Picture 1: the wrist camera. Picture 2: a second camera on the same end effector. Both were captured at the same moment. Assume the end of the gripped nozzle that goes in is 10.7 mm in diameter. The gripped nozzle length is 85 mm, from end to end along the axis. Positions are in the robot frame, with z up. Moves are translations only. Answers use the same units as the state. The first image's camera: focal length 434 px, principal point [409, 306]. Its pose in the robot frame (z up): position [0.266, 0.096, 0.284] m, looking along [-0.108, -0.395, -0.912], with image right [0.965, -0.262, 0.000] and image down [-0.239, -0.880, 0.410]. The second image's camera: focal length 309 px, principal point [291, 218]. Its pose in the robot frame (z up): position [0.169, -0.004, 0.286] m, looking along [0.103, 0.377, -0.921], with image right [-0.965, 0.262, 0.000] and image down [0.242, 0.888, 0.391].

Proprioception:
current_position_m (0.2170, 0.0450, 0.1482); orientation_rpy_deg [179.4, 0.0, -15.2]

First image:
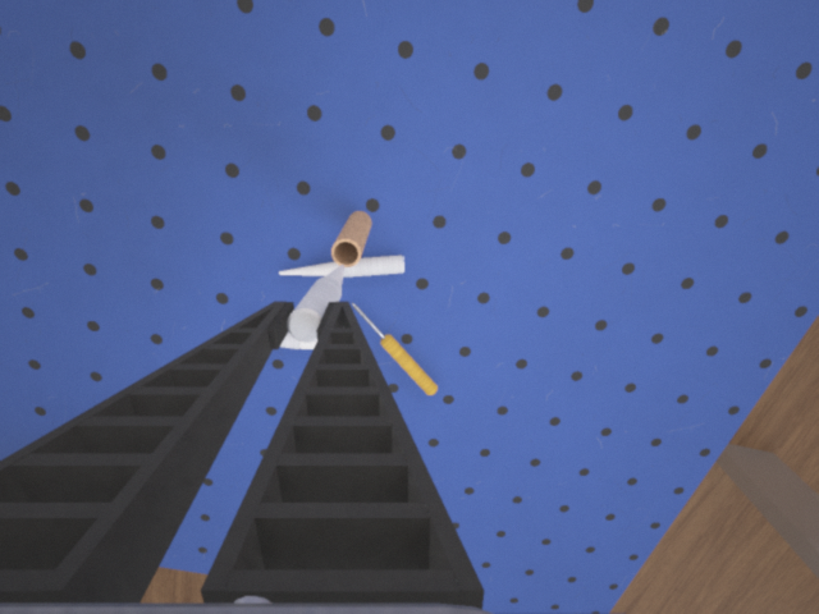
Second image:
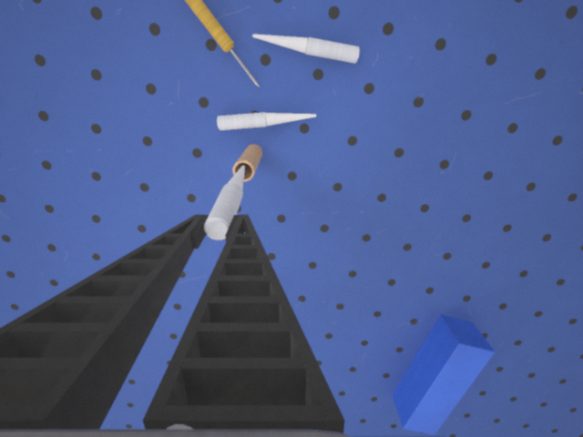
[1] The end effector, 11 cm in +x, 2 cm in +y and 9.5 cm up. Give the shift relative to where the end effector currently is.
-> (0.1100, 0.0200, 0.0950)

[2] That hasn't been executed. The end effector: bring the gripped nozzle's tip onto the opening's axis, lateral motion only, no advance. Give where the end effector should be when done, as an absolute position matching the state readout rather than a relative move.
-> (0.2195, 0.0494, 0.1482)
